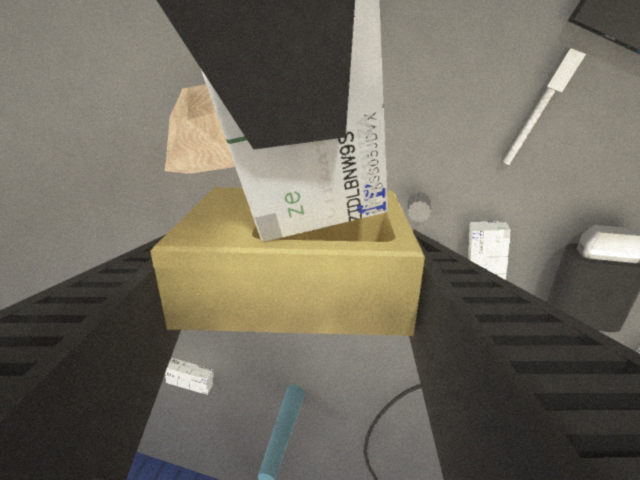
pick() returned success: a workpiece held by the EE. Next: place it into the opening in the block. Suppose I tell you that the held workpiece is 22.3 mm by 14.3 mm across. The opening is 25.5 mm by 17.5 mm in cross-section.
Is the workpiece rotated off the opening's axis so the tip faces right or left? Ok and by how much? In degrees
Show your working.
Tip at [318, 204]
10 mm back along its center line: [309, 156]
If it were straight, that would be at [318, 149]
The difference has a component of 9.4 px left
At about 5.93 px/mm, that's 9.4 / 5.93 = 1.6 mm
Its tail end leans asin(1.6 / 10) = 9° that way, so its tip points right
Final answer: right, 9°
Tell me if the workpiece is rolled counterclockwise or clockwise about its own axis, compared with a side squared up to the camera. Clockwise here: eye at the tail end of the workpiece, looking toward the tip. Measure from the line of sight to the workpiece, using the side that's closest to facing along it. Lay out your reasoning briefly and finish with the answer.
Across its tip, its midline runs from [259, 218] to [377, 190]
Square to the camera, that would run from [258, 216] to [378, 192]
So it's rolled about 4° counterclockwise
Final answer: counterclockwise
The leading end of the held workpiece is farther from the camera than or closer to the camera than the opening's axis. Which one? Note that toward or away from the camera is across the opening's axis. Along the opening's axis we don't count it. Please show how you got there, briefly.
Tip at [318, 204], opening at [324, 221]
Gap along the axis ≈ 4.1 mm
Pushed straight in, it lands at [318, 225]
Its miss has a component of 3.6 px closer to the camera
Scale that way ≈ 1.97 px/mm
Offset = 3.6 / 1.97 = 1.8 mm
Final answer: closer
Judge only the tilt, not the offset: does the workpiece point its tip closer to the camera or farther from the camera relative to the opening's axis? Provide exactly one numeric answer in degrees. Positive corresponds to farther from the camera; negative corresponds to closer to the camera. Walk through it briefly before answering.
If it were straight, the workpiece would be seen about 71° from end-on
It's seen about 54° from end-on
Its tail end leans 71 - 54 = 17° closer to the camera, so its tip points farther from the camera
Final answer: 17
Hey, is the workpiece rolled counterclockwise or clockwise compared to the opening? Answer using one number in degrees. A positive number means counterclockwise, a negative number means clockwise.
11
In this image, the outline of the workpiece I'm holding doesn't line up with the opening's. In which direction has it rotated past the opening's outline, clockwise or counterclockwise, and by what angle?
Counterclockwise, 11°.
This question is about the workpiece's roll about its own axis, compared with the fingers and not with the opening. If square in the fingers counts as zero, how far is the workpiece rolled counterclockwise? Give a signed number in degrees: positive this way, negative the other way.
11
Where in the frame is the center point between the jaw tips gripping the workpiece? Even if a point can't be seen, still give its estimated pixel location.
[303, 105]
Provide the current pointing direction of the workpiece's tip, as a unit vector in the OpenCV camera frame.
[0.15, 0.72, 0.68]
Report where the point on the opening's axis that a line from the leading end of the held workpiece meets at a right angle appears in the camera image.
[324, 201]
